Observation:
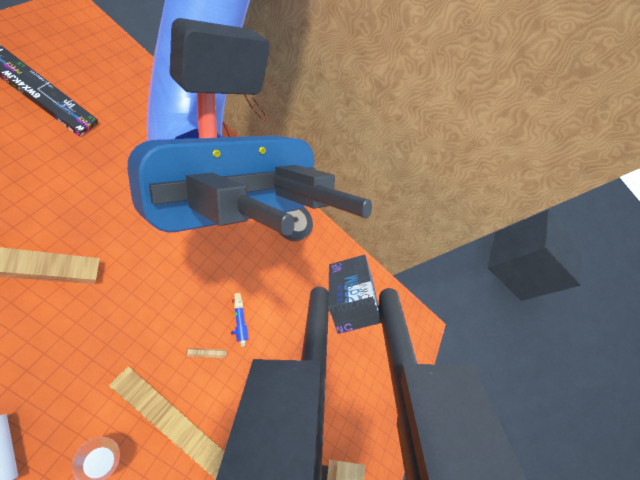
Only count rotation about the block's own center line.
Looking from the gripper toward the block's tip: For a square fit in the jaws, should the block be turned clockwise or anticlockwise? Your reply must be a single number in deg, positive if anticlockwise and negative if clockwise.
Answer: -18
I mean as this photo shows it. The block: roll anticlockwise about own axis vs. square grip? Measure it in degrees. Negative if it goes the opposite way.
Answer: 18
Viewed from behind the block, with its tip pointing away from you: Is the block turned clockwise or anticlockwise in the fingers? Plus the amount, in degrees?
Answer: anticlockwise, 18°
